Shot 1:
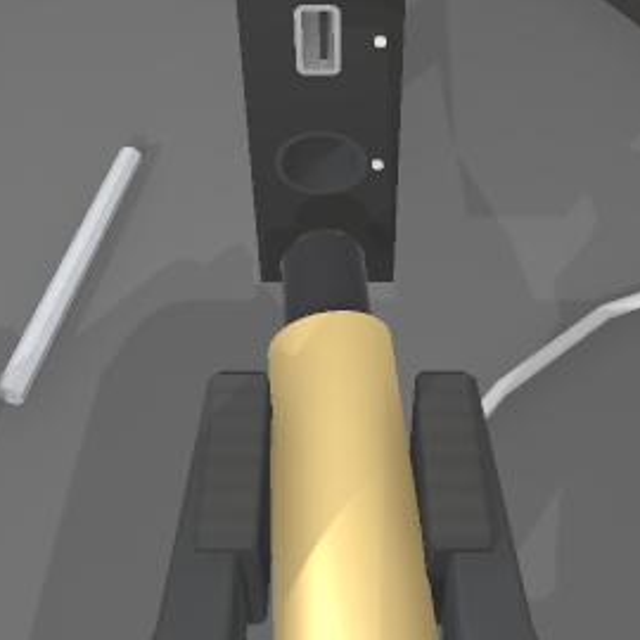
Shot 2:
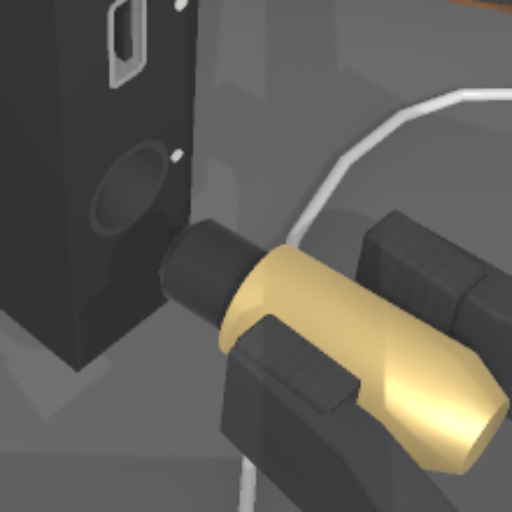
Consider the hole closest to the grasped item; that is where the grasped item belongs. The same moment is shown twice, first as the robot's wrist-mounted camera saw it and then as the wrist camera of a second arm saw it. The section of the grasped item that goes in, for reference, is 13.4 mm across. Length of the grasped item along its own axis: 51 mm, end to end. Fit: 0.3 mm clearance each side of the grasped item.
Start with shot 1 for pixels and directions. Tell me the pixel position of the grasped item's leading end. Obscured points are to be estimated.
(321, 246)
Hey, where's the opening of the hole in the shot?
(321, 163)
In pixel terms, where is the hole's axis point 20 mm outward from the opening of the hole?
(318, 288)
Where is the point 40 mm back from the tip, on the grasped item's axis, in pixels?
(353, 618)
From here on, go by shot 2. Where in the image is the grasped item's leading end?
(179, 251)
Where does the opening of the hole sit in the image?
(129, 188)
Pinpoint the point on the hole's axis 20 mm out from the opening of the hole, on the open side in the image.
(229, 260)
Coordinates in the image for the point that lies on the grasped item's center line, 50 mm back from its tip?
(479, 434)
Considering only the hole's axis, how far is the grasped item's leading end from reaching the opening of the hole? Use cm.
1.0 cm
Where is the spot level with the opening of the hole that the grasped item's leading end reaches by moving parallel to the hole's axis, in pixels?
(130, 216)
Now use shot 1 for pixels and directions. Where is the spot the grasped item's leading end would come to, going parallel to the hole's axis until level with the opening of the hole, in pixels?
(322, 186)
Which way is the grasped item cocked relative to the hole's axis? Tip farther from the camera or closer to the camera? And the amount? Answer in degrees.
closer, 1°
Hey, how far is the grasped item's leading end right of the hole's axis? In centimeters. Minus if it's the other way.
0.0
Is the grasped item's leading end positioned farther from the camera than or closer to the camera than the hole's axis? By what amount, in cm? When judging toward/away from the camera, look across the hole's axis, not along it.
farther, 0.6 cm
